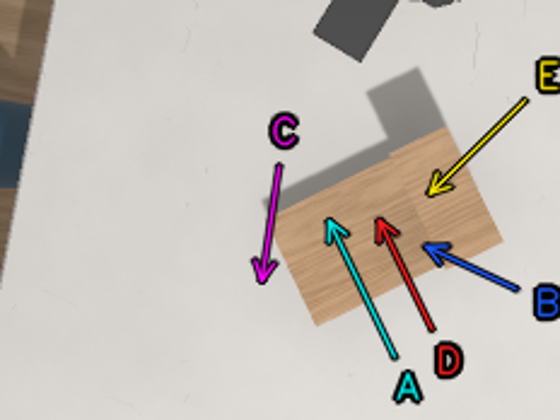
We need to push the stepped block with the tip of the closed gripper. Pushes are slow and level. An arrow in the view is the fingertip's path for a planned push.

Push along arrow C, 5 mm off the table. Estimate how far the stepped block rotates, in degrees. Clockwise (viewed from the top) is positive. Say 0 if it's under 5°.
-23
